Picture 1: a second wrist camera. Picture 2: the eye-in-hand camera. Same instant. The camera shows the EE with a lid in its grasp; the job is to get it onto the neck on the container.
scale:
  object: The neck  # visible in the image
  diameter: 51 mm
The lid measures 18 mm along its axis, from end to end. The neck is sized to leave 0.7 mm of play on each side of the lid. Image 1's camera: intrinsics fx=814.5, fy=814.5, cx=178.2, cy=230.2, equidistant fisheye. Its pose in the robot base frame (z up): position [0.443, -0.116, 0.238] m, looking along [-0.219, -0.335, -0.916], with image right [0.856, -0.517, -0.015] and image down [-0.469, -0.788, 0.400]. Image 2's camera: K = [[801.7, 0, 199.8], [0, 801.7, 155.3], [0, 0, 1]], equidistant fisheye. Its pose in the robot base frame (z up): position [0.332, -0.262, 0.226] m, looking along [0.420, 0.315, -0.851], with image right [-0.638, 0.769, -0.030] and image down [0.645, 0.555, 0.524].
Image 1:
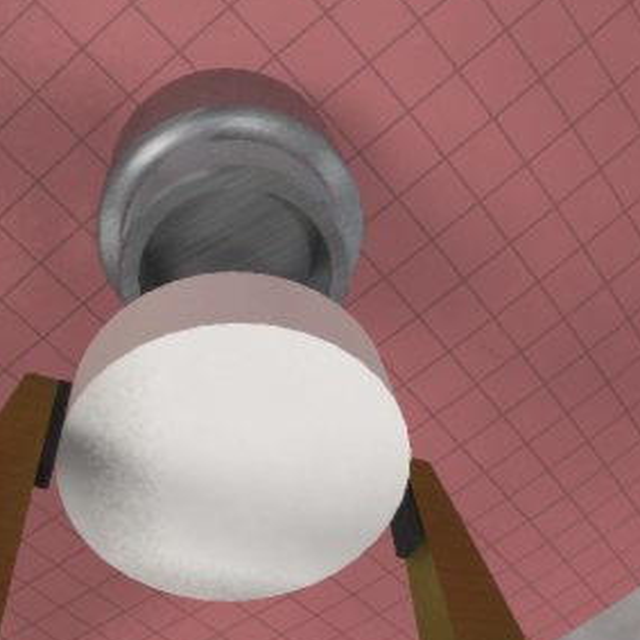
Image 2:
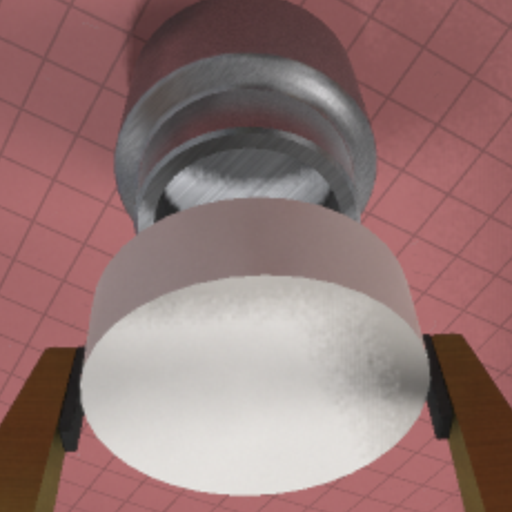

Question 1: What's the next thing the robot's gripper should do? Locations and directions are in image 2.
Swing the lid's rear end 2.3 degrees closer to the camera, pivoting on its leading end. Shift the lid 8.0 mm farther from the camera. Then slide it straight on.
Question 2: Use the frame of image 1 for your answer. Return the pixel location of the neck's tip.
(235, 279)
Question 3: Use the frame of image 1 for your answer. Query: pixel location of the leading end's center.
(230, 416)
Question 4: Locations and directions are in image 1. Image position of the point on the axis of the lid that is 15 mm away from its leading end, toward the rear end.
(233, 468)
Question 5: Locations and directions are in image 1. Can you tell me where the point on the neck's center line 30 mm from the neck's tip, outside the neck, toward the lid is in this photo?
(243, 354)
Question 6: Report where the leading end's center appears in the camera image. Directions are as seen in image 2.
(251, 323)
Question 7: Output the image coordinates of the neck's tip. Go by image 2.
(247, 228)
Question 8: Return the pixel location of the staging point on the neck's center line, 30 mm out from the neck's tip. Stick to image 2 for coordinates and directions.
(250, 322)
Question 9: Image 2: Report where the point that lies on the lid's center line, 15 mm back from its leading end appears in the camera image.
(255, 388)
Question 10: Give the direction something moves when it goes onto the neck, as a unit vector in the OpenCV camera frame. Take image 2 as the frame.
[0.03, -0.52, 0.85]
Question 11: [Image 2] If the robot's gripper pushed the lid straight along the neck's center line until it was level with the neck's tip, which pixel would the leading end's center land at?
(247, 199)
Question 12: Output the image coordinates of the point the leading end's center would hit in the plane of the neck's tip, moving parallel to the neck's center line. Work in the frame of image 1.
(223, 310)
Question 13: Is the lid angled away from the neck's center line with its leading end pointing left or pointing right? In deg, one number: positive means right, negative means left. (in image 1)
0.3
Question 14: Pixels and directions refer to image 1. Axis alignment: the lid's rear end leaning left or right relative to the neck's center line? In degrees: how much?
Left, 0.3 degrees
